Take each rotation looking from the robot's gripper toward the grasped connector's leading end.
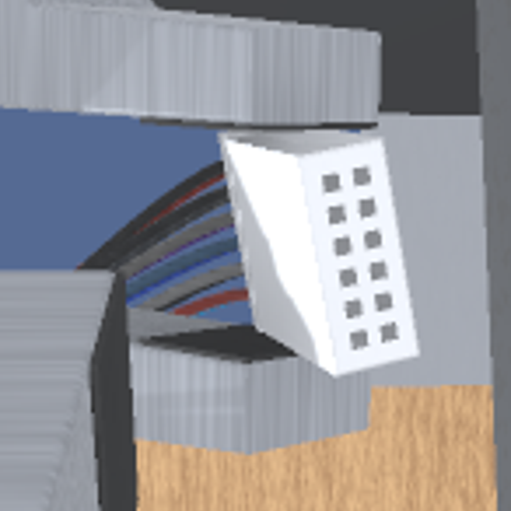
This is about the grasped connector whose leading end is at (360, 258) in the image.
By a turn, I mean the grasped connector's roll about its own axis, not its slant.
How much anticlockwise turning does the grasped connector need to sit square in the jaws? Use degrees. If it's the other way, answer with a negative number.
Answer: 12
